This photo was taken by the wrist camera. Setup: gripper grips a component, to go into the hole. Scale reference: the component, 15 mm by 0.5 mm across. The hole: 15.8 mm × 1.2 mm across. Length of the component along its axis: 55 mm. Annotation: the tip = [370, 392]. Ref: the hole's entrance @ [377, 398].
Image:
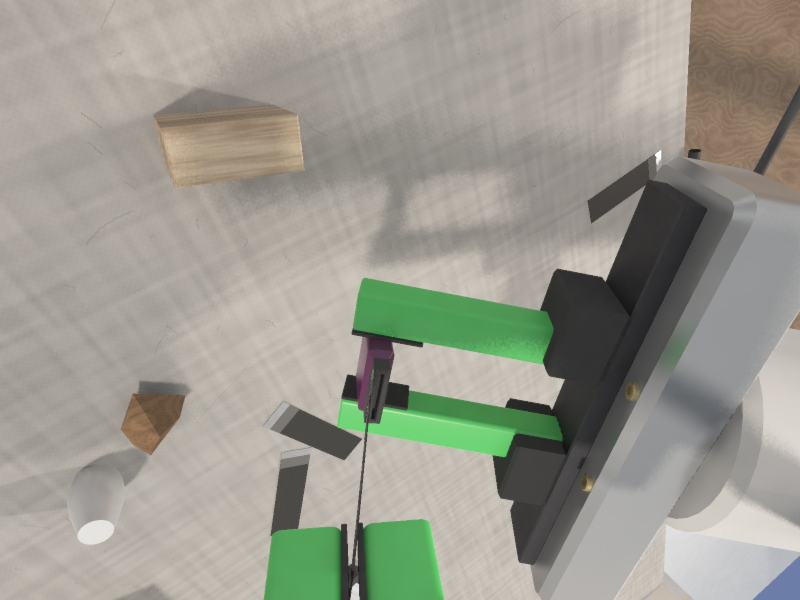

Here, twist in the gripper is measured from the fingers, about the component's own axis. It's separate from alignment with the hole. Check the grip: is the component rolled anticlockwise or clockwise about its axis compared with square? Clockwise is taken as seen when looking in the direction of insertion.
clockwise
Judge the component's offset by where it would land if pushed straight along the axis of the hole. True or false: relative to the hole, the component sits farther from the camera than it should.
False
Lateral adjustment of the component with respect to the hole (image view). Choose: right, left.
Right
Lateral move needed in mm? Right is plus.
2 mm
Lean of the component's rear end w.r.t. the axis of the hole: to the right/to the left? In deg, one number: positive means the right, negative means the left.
-6.8
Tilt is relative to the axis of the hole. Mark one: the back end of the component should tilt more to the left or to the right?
right
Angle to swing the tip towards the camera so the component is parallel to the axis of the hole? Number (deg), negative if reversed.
1.5
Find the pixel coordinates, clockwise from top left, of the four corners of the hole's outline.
[379, 374], [384, 375], [375, 420], [370, 419]
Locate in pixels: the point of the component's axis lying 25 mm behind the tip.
[363, 463]
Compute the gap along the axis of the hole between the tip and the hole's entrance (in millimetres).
1
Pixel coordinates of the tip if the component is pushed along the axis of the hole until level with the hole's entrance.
[370, 389]
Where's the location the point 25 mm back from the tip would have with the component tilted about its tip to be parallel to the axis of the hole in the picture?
[376, 464]
